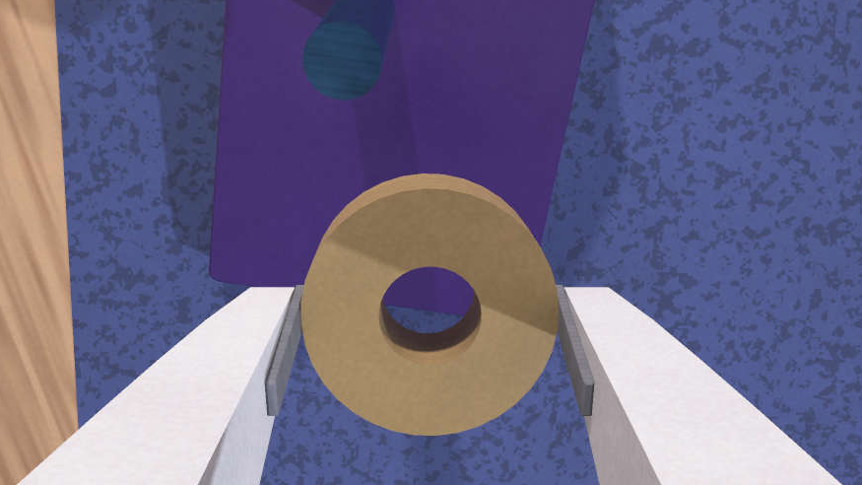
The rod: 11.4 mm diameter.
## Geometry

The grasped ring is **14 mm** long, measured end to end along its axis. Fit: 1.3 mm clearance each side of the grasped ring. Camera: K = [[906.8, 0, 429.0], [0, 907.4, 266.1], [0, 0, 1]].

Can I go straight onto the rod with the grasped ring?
No. Swing the grasped ring's rear end 10° to the far side, pivoting on its leading end. Shift the grasped ring 17.3 mm left and 30.2 mm to the near side. Then guide it straight on.
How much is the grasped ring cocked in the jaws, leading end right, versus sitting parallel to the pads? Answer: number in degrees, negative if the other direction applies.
-1
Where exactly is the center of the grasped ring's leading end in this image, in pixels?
(427,289)
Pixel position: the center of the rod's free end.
(342,61)
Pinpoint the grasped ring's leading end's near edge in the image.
(446,174)
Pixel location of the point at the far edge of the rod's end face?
(337,99)
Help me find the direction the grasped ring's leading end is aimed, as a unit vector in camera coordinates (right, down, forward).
[-0.02, -0.24, 0.97]
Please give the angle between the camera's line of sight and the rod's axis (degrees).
12
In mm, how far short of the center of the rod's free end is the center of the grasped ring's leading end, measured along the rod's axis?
Can't tell exactly from nearly end-on: roughly 3 to 18 mm. A side view would help.
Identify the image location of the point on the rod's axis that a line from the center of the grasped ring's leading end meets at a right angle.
(337,72)
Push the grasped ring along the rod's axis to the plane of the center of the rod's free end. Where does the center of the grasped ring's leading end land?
(428,268)
